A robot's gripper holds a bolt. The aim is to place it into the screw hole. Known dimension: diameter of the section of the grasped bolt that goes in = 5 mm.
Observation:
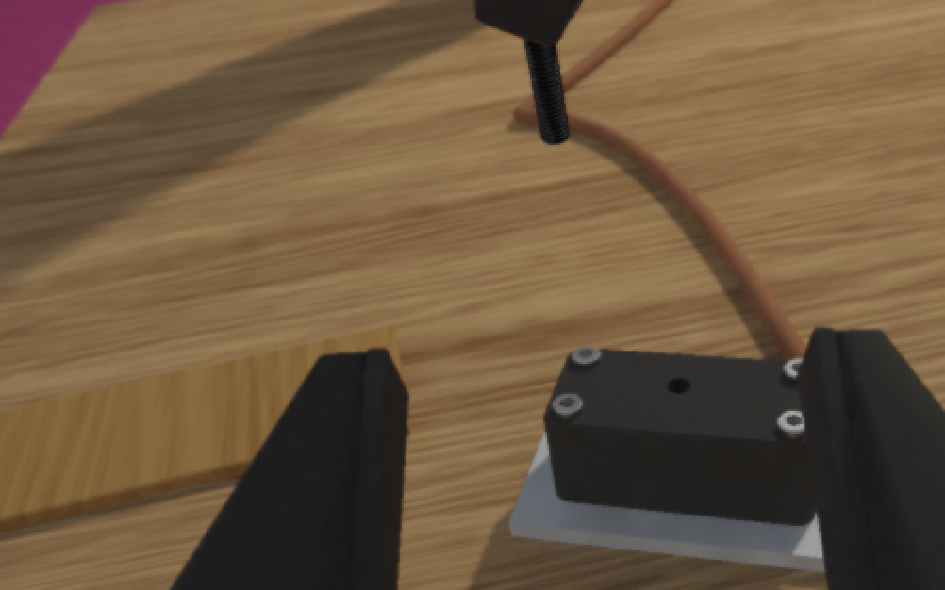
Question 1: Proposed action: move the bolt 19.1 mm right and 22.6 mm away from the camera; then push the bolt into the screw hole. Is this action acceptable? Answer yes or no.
No. Tilt the bolt's top 17° away from the camera, pivoting on its lower end. Then make that move, and slide it straight in.

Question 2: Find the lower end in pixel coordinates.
[555, 136]

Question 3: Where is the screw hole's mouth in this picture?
[678, 385]

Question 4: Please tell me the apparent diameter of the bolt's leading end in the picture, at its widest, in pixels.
29

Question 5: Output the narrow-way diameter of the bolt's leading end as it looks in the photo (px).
19

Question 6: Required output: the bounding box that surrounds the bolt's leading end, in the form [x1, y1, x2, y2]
[541, 126, 569, 146]

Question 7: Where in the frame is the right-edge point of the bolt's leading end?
[569, 134]

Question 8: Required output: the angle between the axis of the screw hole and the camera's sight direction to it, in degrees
50

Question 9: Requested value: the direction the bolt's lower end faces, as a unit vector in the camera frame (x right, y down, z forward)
[0.09, 0.61, 0.79]

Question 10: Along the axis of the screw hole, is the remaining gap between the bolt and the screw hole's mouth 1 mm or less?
No

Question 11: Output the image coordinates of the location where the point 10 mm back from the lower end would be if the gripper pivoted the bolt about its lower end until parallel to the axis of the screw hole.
[548, 79]

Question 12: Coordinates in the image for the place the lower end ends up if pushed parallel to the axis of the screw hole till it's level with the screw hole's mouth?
[598, 462]
